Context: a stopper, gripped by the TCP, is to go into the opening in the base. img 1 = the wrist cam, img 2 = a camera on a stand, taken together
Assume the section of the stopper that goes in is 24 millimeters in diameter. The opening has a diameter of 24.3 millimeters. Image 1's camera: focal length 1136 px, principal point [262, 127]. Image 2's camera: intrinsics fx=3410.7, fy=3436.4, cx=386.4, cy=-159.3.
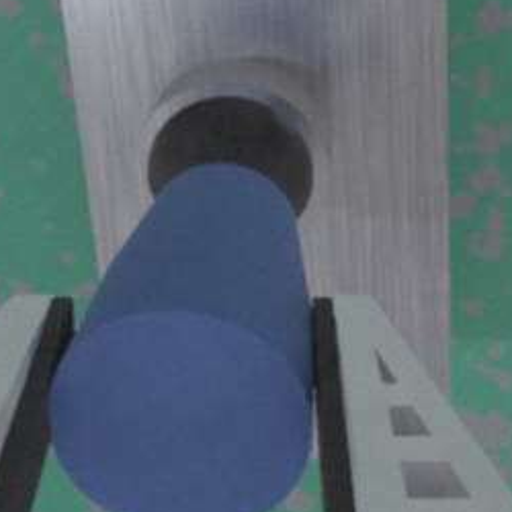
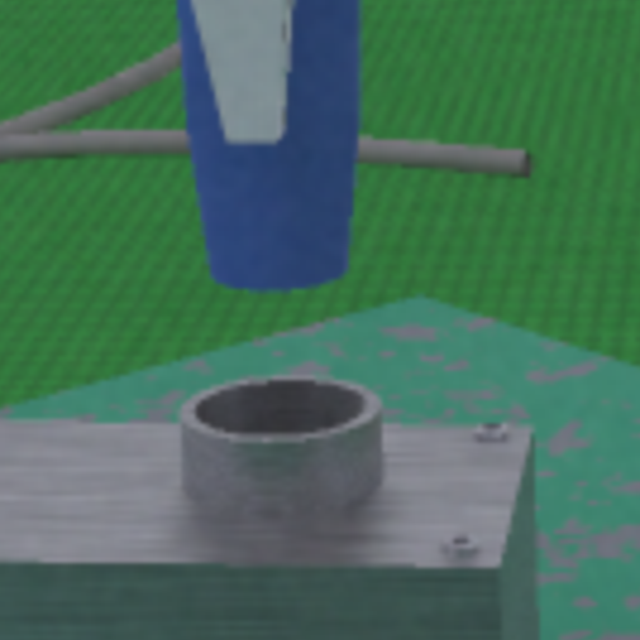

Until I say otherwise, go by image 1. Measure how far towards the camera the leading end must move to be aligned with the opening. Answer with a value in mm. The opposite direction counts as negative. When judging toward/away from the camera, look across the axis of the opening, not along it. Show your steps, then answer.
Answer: Image 1: leading end at [223, 232], opening at [229, 174]
Image 2: leading end at [279, 270], opening at [280, 407]
Let g be the gap along the axis, d the offset away from image 1's camera, and s the offset to the right in image 1
s ≈ 0.9 mm
In image 1 it looks 7.3 mm out along the axis: 0.41 g + 0.91 d - 0.01 s = 7.3
In image 2 it looks 18.7 mm out along the axis: 0.95 g + 0.14 d - 0.28 s = 18.7
Solving: g = 20.1 mm, d = -1.0 mm
Answer: -1.0
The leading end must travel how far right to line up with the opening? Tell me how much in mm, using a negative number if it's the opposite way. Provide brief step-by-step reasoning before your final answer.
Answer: Leading end at [223, 232], opening at [229, 174]
Gap along the axis ≈ 20.1 mm
Pushed straight in, it lands at [237, 169]
Its miss has a component of 6.0 px right
Scale that way ≈ 6.91 px/mm
Offset = 6.0 / 6.91 = 0.9 mm
Answer: -0.9
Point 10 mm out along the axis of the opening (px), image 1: [222, 204]
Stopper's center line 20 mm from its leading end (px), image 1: [205, 312]
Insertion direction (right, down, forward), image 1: [0.07, -0.36, 0.93]
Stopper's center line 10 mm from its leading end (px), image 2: [276, 200]
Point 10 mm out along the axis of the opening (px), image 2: [277, 338]
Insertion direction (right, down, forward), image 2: [0.03, 0.99, 0.16]
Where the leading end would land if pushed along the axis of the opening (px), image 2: [284, 410]
